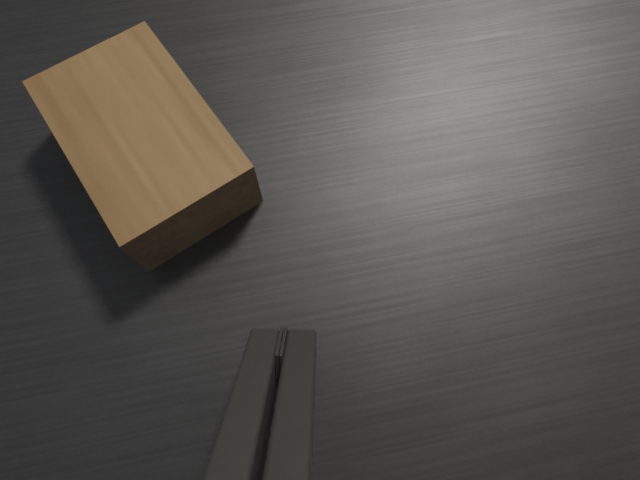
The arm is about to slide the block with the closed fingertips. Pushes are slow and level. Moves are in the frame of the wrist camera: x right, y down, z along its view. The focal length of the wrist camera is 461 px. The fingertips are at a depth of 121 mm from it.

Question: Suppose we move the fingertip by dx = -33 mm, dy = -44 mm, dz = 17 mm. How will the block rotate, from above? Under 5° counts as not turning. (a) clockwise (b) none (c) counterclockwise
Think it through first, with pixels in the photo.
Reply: The push goes from [284, 344] to [178, 184].
In the photo, it goes mostly up.
The center of mass is at [146, 143].
The push's line passes through the center of mass.
Pushing up, through the center of mass, slides it with almost no turn.
Answer: b
